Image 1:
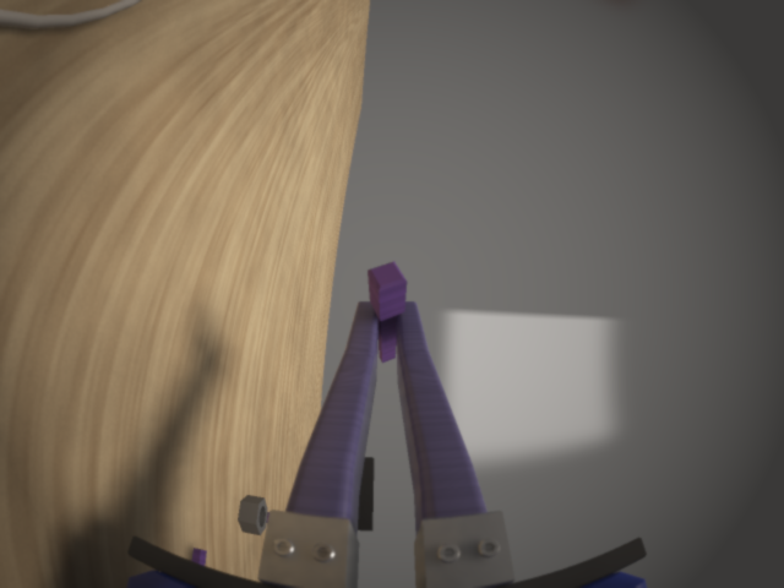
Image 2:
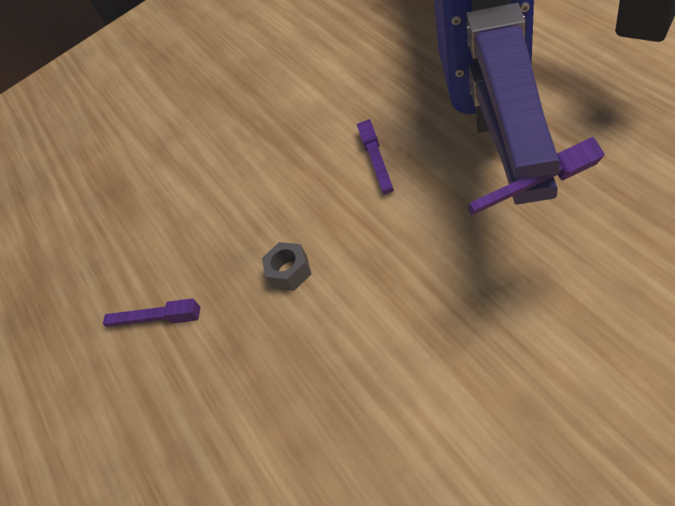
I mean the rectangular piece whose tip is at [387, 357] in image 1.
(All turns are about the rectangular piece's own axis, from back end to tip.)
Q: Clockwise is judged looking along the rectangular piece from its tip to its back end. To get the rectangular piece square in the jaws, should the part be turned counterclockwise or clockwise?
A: counterclockwise
